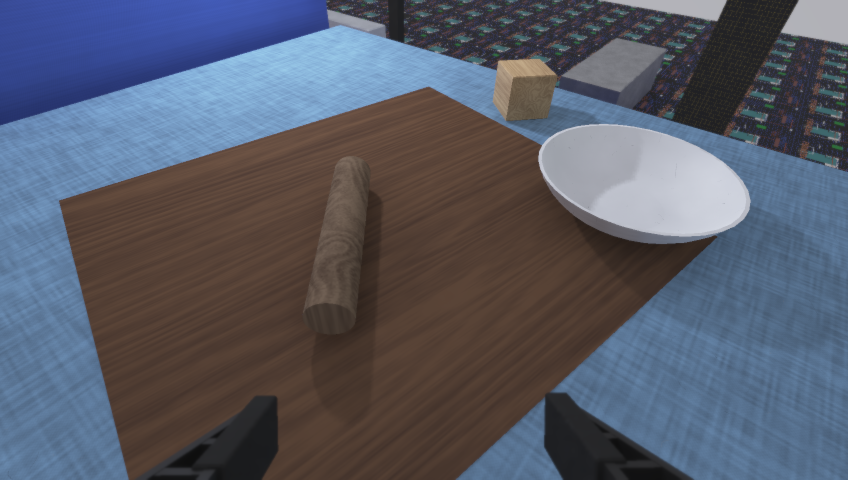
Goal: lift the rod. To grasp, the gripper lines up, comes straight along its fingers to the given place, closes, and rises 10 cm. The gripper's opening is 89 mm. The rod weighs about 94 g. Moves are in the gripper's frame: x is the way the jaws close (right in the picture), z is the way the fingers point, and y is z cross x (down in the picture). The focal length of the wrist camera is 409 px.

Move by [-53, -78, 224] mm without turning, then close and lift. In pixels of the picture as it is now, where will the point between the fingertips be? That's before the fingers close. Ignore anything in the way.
[350, 207]

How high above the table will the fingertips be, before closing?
15 mm

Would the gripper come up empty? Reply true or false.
false
